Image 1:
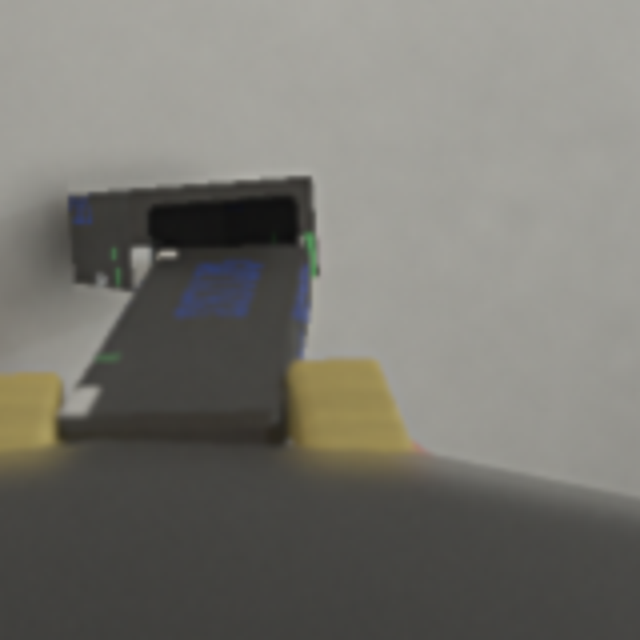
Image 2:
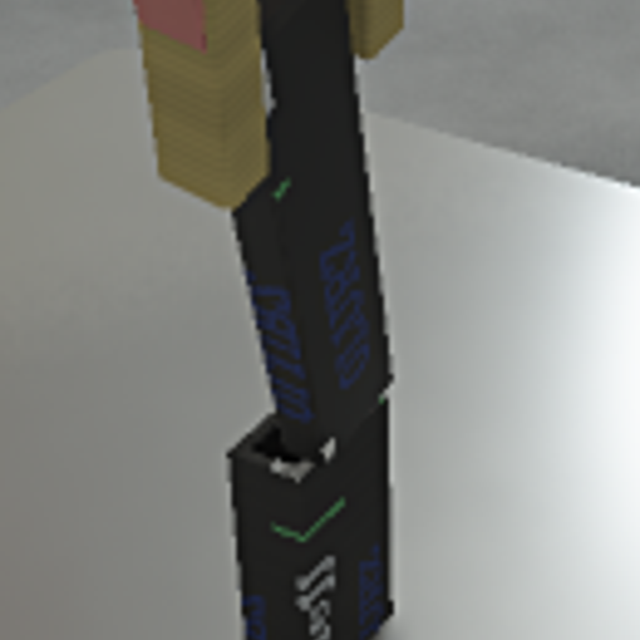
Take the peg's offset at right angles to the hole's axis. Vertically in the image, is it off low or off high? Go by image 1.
Low
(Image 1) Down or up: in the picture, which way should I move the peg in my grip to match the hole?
up
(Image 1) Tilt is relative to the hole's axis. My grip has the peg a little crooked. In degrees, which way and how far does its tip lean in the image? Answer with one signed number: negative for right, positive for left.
-18°
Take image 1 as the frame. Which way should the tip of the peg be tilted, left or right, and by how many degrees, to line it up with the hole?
Left, 18 degrees
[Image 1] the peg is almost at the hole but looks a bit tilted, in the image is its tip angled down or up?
its tip is angled up.
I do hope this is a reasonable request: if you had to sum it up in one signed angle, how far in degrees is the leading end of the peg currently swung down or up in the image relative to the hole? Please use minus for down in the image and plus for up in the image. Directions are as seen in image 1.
+9°
